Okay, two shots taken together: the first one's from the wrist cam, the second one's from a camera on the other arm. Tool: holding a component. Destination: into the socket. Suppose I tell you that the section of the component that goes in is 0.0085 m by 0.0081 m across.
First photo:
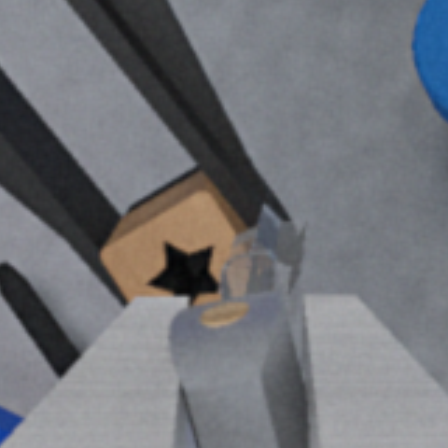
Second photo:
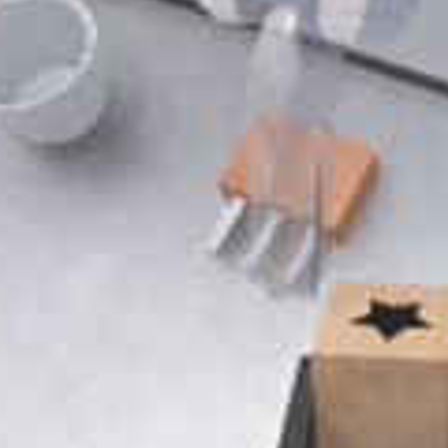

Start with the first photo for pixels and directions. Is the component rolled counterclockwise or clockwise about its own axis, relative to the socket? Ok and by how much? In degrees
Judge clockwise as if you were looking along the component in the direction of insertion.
Clockwise, 18°
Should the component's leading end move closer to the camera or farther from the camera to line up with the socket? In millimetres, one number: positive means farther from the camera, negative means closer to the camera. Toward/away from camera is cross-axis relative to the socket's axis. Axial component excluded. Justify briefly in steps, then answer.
The first photo: leading end at (273, 239), socket at (186, 275)
The second photo: leading end at (287, 285), socket at (392, 318)
Let g be the gap along the axis, d the offset away from the first photo's camera, and s the offset to the right in the first photo
s ≈ 8.8 mm
In the first photo it looks -7.2 mm out along the axis: 0.28 g + 0.95 d - 0.09 s = -7.2
In the second photo it looks 3.4 mm out along the axis: 0.86 g + 0.33 d + 0.39 s = 3.4
Solving: g = 2.9 mm, d = -7.6 mm
So: 7.6
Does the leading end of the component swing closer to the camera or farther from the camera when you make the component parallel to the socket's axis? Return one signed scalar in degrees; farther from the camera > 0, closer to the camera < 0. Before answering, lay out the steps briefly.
Leading end at (273, 239)
30 mm back along its center line: (253, 340)
If it were straight, that would be at (263, 317)
The difference has a component of 24.7 px farther from the camera
At about 10.32 px/mm, that's 24.7 / 10.32 = 2.4 mm
Its tail end leans asin(2.4 / 30) = 5° that way, so its leading end points closer to the camera
So: 5
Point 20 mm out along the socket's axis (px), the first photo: (168, 328)
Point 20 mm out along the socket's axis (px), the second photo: (394, 146)
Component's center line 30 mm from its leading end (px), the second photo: (301, 10)
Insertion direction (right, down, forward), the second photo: [-0.05, 0.90, 0.43]
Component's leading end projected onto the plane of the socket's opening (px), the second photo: (288, 307)
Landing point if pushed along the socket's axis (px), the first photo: (274, 233)
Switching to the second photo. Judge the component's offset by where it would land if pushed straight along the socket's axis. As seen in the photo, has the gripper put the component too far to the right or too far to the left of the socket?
It has put it too far to the left.
